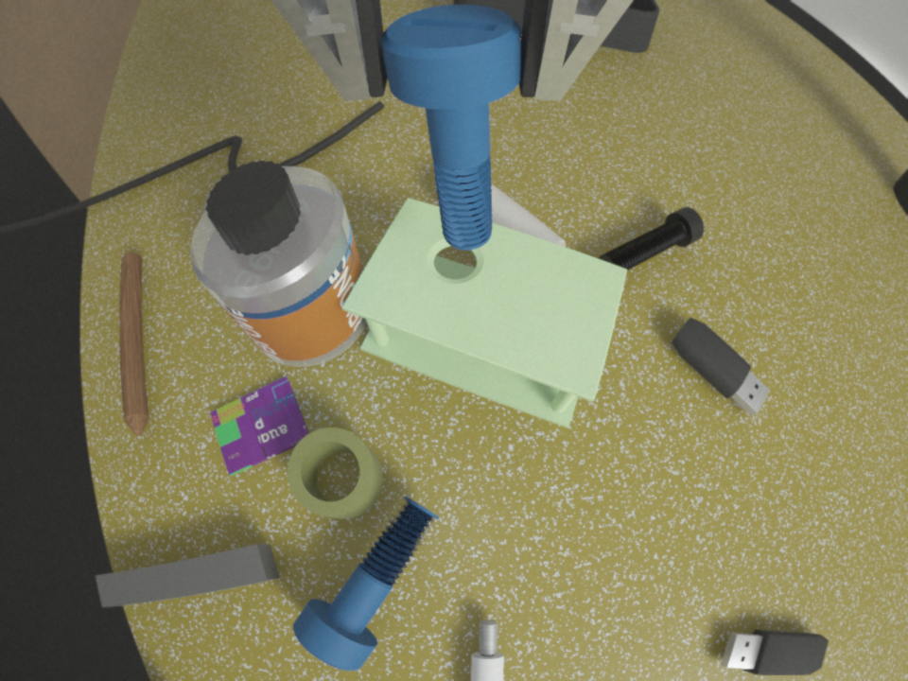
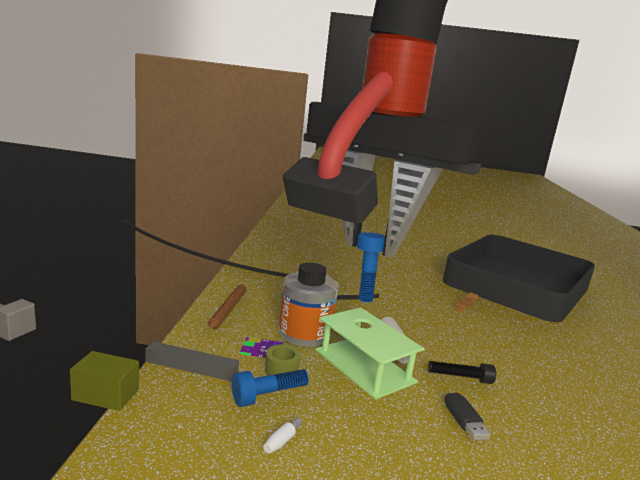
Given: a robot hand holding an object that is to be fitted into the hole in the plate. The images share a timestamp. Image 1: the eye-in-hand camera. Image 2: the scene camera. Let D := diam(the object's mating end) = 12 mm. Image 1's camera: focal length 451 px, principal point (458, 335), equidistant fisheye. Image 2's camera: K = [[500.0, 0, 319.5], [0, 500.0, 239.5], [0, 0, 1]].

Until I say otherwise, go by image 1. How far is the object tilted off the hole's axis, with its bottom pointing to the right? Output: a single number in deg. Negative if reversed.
4
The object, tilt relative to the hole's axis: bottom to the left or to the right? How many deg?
Right, 4°
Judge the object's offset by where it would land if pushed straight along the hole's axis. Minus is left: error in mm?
3.1 mm
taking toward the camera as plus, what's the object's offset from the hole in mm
+10.1 mm
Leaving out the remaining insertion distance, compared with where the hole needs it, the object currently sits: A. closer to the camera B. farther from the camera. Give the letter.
A
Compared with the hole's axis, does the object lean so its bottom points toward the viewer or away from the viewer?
Toward
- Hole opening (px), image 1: (455, 259)
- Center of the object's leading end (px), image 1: (467, 232)
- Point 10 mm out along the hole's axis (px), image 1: (455, 239)
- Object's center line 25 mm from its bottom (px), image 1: (460, 149)
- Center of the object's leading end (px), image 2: (365, 300)
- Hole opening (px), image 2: (363, 323)
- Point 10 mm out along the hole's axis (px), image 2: (365, 312)
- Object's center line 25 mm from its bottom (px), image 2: (369, 269)
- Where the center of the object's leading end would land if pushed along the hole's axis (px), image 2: (361, 329)
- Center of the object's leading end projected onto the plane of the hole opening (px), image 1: (465, 288)
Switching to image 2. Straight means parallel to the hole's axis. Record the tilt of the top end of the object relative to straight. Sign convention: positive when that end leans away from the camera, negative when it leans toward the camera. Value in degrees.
5°
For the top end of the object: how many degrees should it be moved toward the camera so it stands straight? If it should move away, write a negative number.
+5°
